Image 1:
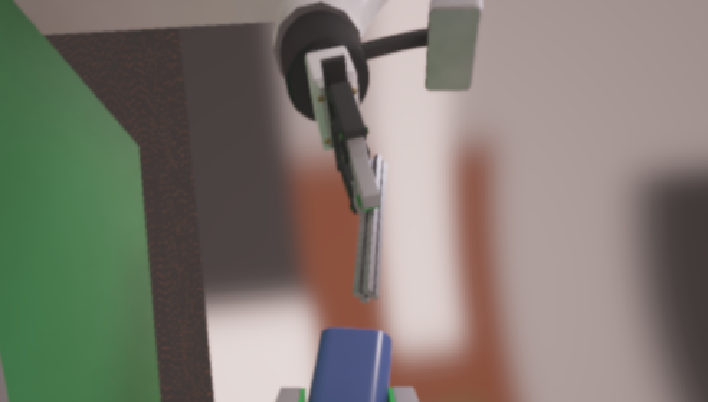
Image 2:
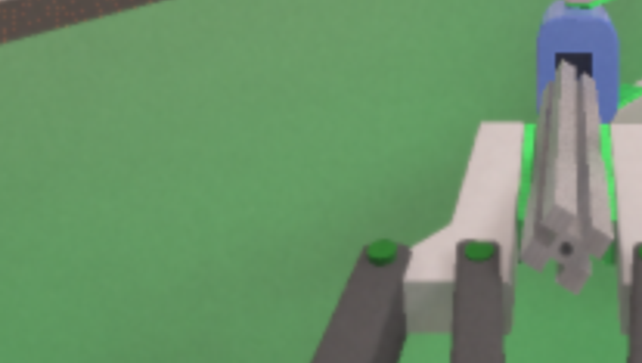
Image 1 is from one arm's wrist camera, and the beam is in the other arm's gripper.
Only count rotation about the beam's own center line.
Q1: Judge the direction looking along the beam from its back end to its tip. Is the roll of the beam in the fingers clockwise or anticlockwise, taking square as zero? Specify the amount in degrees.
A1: 32° clockwise
